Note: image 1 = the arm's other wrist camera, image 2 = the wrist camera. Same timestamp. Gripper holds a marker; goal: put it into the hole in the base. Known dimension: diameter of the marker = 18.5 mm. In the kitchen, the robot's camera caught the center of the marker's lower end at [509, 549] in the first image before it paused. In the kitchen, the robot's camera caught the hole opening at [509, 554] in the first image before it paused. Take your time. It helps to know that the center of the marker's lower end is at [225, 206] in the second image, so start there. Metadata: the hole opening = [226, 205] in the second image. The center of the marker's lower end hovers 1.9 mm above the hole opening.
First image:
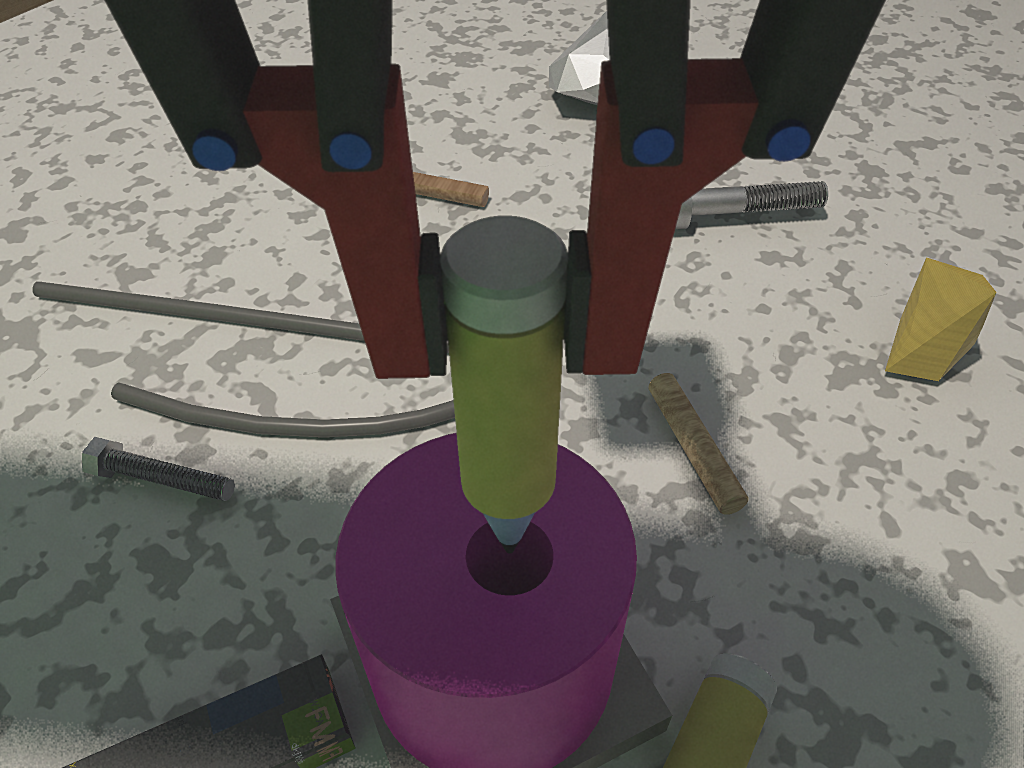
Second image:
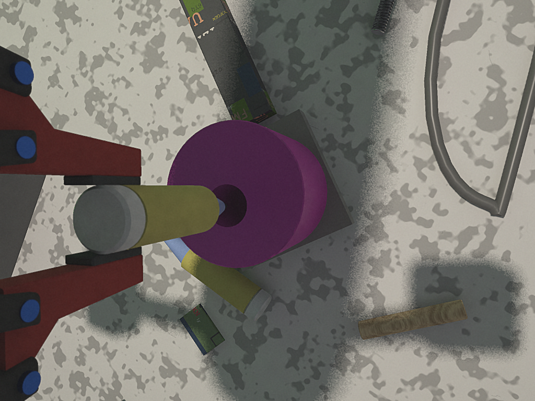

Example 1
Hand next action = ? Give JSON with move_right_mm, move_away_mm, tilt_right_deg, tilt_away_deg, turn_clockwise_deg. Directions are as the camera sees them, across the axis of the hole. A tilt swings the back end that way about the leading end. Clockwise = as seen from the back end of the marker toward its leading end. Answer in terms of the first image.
{"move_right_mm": -0.1, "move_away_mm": -0.2, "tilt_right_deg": 0, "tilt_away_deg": 0, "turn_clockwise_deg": 0}
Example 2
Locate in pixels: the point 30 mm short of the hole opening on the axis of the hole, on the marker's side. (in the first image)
[508, 478]
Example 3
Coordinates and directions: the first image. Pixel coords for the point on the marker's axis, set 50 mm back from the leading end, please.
[507, 406]
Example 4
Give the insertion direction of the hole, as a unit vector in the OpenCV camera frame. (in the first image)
[0.01, 0.66, 0.75]
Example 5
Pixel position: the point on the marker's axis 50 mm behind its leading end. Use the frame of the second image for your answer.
[168, 212]
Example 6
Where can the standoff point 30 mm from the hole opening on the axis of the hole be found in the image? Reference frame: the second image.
[196, 208]
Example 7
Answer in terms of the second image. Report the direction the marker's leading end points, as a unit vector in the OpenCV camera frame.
[0.30, -0.03, 0.95]
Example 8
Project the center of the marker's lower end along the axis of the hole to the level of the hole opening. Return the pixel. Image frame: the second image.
[227, 205]
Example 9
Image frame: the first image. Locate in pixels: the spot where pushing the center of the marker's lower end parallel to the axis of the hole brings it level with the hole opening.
[509, 554]
